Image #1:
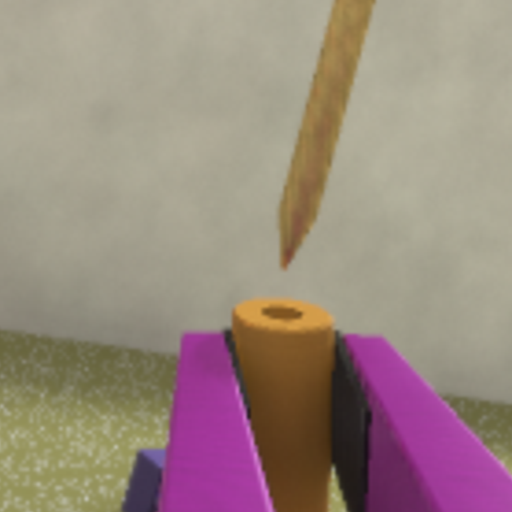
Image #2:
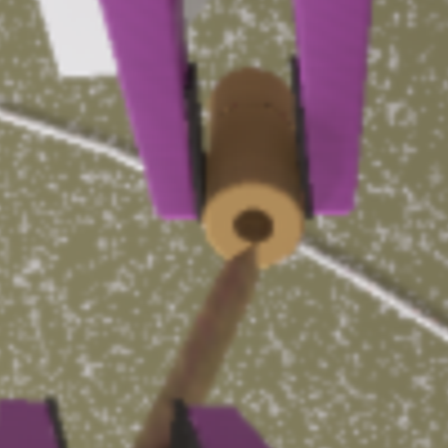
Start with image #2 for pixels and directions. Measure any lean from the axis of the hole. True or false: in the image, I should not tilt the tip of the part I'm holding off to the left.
False
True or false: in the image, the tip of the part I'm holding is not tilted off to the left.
True
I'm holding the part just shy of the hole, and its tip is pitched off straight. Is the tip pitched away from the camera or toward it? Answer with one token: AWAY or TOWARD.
TOWARD
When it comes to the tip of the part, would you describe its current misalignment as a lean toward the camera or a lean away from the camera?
Toward
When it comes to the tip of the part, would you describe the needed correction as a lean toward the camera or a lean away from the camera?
Away
